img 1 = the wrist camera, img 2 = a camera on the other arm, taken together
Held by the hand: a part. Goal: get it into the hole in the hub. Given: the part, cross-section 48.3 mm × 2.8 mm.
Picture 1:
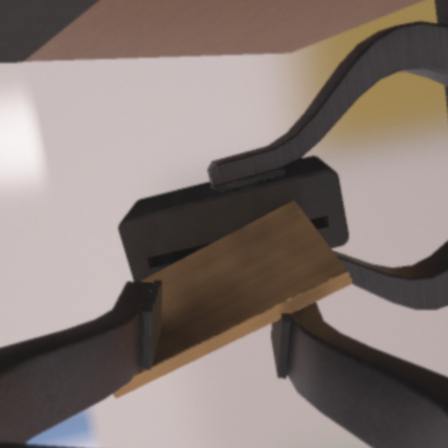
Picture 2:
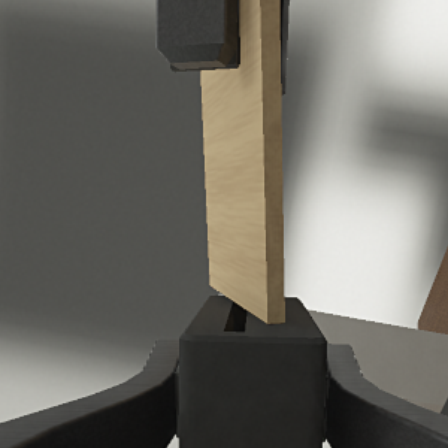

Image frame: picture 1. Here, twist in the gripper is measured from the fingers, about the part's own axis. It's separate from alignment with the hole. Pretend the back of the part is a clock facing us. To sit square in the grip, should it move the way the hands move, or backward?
It should move the way the hands move, 30.7°.
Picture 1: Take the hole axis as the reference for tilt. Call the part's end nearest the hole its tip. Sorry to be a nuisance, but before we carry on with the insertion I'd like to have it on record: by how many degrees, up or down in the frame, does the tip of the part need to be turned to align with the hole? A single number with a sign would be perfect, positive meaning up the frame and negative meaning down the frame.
-2.2°
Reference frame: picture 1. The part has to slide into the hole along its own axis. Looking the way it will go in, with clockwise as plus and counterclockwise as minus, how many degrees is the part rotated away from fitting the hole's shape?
-14.4°
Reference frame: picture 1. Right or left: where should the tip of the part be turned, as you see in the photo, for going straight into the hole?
right
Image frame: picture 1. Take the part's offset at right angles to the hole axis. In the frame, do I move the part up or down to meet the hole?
up
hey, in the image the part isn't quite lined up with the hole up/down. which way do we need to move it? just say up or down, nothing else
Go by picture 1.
up
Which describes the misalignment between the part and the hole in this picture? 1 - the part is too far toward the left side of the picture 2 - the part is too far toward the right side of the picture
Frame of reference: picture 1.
1
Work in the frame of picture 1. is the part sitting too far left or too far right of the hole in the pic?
too far left
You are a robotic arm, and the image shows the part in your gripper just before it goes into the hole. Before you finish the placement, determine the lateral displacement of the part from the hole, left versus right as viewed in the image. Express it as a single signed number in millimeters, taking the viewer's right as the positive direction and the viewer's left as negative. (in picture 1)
-6.1 mm
